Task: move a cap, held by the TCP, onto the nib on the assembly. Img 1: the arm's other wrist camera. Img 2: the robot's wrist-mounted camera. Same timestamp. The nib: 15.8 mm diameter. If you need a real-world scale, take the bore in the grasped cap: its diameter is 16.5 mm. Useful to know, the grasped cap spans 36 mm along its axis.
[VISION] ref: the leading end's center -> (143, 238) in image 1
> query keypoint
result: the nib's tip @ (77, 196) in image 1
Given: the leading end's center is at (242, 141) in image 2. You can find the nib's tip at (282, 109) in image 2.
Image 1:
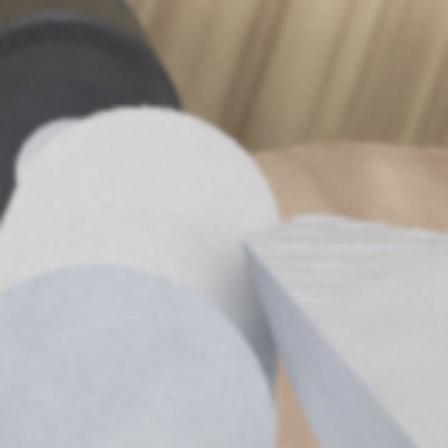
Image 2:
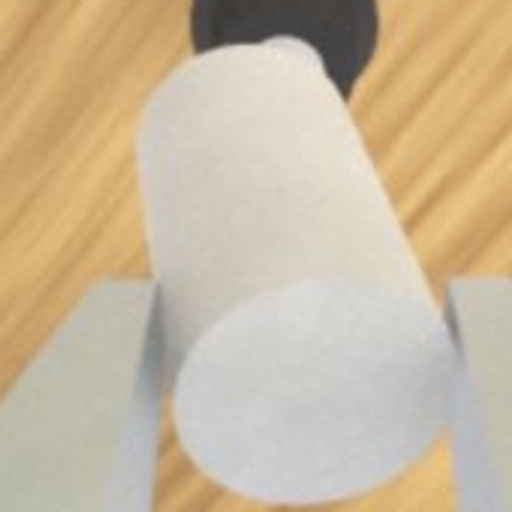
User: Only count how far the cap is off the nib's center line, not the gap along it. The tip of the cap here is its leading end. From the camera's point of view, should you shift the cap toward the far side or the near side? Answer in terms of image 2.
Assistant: The far side
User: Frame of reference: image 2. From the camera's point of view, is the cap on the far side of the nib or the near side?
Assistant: The near side
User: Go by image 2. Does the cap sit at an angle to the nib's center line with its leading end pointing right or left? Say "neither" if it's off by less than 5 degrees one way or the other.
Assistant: Left
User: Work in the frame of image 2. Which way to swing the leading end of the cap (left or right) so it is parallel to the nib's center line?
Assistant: Right
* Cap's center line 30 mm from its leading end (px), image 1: (110, 387)
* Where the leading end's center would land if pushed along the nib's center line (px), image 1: (129, 203)
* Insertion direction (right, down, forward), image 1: [0.03, -0.18, 0.98]
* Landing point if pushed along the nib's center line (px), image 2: (246, 92)
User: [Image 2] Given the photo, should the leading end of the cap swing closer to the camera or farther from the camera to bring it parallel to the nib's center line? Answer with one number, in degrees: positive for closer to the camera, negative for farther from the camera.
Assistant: 0
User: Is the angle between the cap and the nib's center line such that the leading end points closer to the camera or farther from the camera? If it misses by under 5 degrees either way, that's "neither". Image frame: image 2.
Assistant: neither
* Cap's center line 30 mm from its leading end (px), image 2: (301, 340)
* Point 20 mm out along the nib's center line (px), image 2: (280, 214)
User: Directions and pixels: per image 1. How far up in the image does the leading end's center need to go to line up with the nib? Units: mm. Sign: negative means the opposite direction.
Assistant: 1
